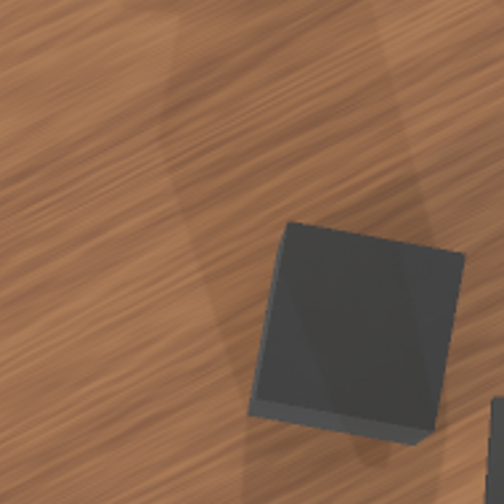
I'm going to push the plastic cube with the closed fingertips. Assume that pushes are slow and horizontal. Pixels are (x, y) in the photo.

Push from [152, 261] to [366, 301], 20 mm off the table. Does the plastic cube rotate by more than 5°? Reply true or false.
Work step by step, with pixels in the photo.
In the photo, it goes mostly right.
The center of mass is at [353, 337].
The push's line passes above the center of mass.
Pushing right, above the center of mass, turns it clockwise.
Answer: true
